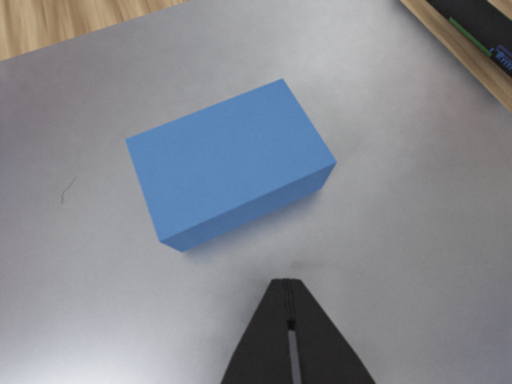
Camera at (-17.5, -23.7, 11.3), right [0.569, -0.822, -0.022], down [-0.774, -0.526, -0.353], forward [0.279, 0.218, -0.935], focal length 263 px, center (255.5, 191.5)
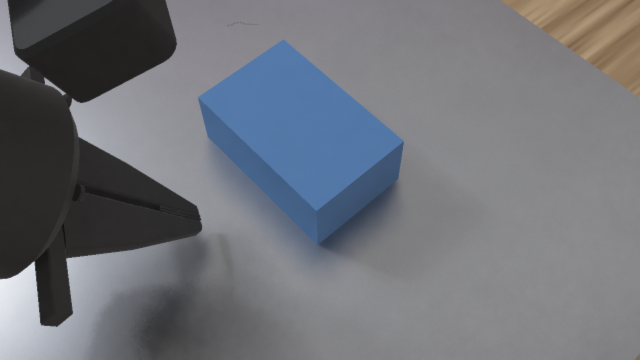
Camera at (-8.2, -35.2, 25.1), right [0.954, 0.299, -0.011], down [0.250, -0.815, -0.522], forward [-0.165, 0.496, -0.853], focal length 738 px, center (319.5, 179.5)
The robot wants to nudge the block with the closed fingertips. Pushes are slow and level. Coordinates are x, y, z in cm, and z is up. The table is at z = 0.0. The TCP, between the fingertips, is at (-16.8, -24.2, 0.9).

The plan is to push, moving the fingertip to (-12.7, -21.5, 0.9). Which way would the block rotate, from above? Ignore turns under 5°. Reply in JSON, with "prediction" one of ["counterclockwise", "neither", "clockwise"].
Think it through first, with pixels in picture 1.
The push goes from (286, 282) to (283, 163).
In picture 1, it goes mostly up.
The center of mass is at (231, 166). Projected to the push's height, it's at (232, 170).
The push's line passes right of the center of mass.
Pushing up, right of the center of mass, turns it counterclockwise.
Answer: {"prediction": "counterclockwise"}
